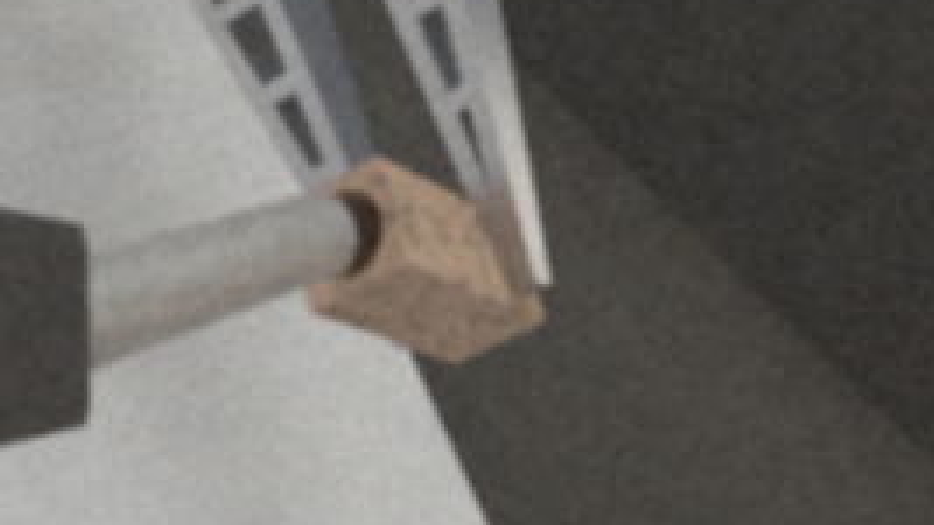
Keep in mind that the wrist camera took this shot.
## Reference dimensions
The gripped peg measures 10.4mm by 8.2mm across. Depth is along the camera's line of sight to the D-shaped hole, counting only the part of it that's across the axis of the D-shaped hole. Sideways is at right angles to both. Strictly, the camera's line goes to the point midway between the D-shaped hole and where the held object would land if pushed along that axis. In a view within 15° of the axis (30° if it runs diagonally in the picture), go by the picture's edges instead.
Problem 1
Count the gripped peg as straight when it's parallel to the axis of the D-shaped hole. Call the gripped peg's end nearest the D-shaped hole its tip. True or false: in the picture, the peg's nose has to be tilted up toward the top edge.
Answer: False
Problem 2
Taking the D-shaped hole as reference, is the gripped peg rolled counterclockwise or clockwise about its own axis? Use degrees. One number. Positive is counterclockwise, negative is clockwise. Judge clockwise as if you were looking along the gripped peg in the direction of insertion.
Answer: 2
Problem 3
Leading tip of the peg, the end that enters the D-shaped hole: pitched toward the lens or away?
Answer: Away
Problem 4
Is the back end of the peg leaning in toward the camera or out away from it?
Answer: toward
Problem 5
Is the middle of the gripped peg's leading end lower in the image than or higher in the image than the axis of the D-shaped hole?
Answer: lower
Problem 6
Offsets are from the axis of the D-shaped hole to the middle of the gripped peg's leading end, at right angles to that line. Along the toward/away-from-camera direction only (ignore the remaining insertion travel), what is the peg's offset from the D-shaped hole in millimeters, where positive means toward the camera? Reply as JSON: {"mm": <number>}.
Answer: {"mm": 4}
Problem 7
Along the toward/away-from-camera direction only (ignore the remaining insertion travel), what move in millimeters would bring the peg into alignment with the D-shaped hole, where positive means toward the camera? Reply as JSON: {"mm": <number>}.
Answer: {"mm": -4}
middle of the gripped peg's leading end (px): [316, 235]
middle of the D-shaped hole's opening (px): [343, 234]
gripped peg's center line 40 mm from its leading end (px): [123, 300]
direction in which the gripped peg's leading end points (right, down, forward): [0.45, -0.22, 0.87]
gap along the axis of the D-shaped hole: 10 mm
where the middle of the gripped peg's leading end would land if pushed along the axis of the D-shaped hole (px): [360, 253]
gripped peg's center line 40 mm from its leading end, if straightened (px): [79, 137]
